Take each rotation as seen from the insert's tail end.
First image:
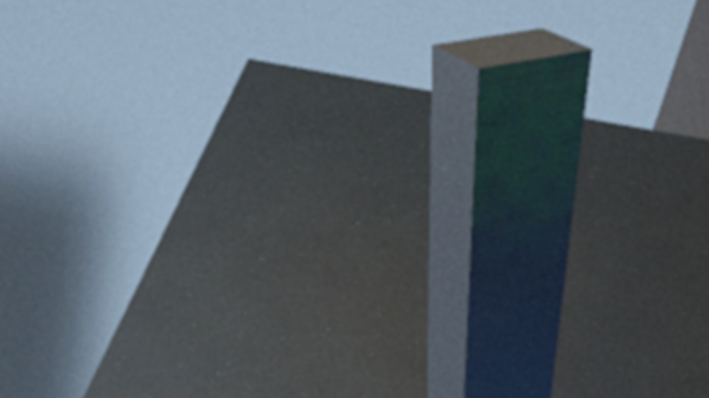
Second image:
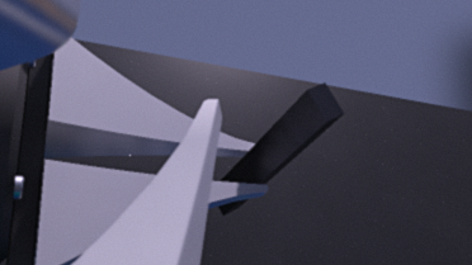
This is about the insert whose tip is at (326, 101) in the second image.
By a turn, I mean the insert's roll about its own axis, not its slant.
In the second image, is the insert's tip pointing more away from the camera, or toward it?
Toward

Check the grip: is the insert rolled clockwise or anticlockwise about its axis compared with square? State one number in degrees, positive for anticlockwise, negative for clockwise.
-28

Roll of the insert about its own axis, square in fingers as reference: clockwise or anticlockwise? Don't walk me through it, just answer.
Clockwise
